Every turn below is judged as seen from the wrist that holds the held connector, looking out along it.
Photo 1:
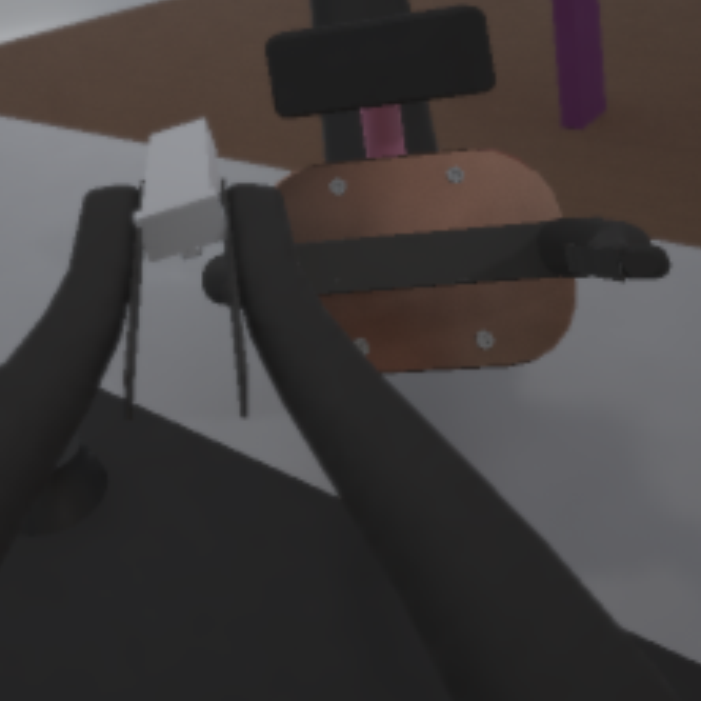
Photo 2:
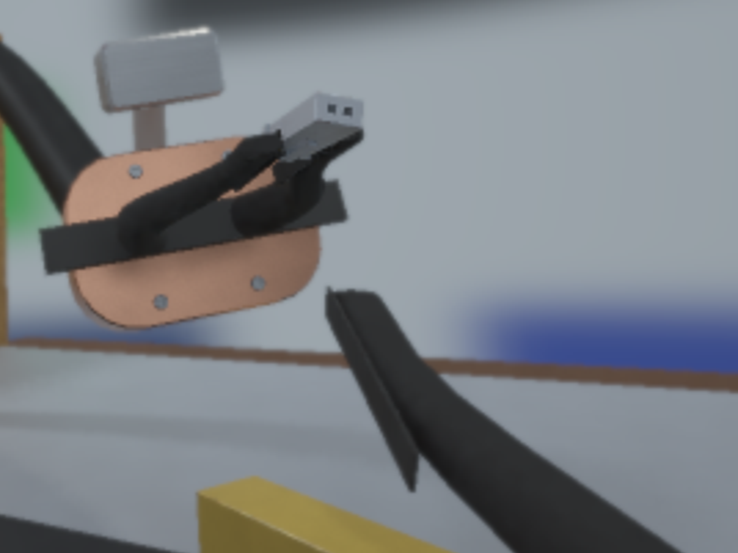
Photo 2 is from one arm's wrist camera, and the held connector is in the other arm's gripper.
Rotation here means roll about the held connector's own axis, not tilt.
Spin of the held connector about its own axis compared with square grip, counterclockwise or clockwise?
Counterclockwise

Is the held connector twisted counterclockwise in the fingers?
Yes
